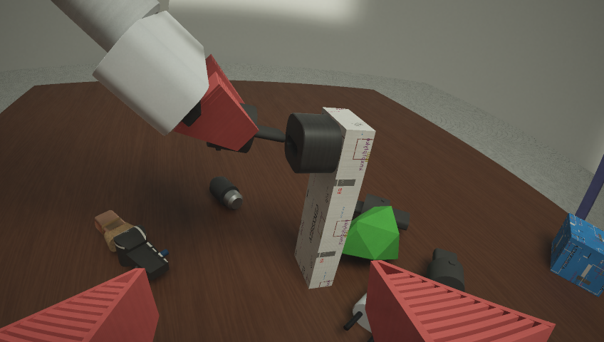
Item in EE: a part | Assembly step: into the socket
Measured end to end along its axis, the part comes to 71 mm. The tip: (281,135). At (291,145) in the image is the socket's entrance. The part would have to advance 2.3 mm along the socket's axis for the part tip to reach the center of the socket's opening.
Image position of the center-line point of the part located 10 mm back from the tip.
(267,132)
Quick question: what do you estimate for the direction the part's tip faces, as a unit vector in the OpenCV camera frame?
[0.90, 0.15, 0.40]
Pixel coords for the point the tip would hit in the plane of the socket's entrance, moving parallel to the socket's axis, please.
(284,135)
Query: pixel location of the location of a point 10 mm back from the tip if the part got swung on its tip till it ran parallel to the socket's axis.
(266,135)
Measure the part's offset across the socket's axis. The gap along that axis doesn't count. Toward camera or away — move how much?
16 mm toward the camera.
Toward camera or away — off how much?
16 mm away from the camera.
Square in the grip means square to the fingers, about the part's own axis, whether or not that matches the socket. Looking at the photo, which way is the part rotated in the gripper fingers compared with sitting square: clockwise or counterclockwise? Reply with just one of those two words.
counterclockwise
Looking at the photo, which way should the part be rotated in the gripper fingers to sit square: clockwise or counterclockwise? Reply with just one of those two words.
clockwise
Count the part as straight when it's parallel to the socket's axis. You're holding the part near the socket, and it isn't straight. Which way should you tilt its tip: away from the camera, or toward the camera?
toward
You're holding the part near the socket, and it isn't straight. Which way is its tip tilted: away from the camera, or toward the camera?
away
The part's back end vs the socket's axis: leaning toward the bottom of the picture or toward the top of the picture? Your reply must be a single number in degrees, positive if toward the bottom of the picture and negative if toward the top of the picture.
-9.4
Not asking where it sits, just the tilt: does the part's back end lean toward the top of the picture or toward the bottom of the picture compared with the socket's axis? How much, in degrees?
Up, 9.4°
